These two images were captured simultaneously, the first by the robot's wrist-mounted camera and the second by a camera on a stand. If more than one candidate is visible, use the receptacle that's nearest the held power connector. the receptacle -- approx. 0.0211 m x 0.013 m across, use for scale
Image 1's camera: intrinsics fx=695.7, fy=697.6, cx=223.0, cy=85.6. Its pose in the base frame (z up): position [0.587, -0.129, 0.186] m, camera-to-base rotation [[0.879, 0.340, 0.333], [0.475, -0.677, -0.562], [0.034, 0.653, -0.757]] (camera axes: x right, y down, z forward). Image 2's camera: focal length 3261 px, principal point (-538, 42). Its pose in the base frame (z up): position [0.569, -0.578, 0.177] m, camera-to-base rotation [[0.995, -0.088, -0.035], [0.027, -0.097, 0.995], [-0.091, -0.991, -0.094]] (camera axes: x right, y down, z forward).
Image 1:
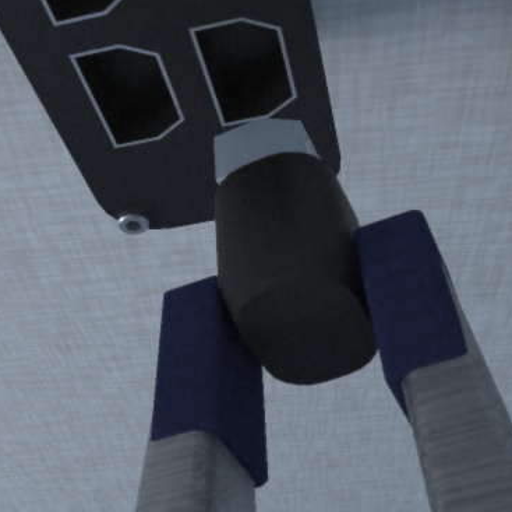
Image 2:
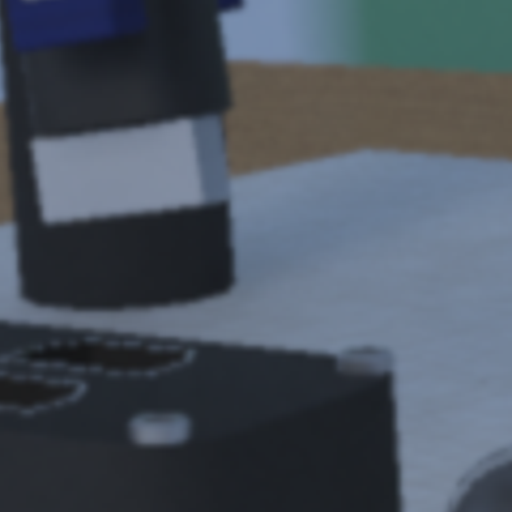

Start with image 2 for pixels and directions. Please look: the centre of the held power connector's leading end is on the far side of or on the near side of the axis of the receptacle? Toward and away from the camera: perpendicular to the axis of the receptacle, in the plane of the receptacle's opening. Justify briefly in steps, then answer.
Image 2: leading end at (147, 209), receptacle at (105, 356)
Image 1: leading end at (280, 169), receptacle at (247, 72)
Let g be the gap along the axis, d the offset away from image 2's camera, and s the offset to the right in image 2
s ≈ 6.1 mm
In image 2 it looks 17.0 mm out along the axis: 0.98 g + 0.2 d = 17.0
In image 1 it looks 15.3 mm out along the axis: 0.64 g - 0.56 d + 0.52 s = 15.3
Solving: g = 17.7 mm, d = -1.5 mm
Final answer: near side

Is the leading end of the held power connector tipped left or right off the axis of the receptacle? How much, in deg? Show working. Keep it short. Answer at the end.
Leading end at (147, 209)
20 mm back along its center line: (121, 42)
If it were straight, that would be at (135, 41)
The difference has a component of 13.7 px left
At about 8.63 px/mm, that's 13.7 / 8.63 = 1.6 mm
Its rear end leans asin(1.6 / 20) = 5° that way, so its leading end points right
Final answer: 5° right

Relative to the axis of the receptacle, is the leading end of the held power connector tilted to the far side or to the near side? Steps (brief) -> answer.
If it were straight, the held power connector would be seen about 81° from end-on
It's seen about 88° from end-on
Its rear end leans 88 - 81 = 7° to the far side, so its leading end points to the near side
Final answer: near side

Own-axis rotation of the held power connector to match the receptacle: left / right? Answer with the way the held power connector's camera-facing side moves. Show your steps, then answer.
Across its leading end, its midline runs from (69, 218) to (227, 199)
Matched to the receptacle, that would run from (79, 216) to (218, 201)
So it's rolled about 12° right
Final answer: left

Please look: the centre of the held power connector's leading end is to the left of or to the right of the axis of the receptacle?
right

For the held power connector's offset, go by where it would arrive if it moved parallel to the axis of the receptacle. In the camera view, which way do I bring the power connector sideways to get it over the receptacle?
To the left
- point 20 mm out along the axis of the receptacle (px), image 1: (255, 159)
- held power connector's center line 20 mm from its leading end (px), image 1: (297, 268)
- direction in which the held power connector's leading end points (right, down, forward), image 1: [-0.04, -0.54, 0.84]
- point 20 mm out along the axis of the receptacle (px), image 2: (93, 191)
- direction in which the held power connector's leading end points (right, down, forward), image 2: [0.15, 0.99, -0.04]
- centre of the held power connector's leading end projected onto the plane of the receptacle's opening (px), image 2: (158, 355)
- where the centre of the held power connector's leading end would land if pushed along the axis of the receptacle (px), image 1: (270, 93)
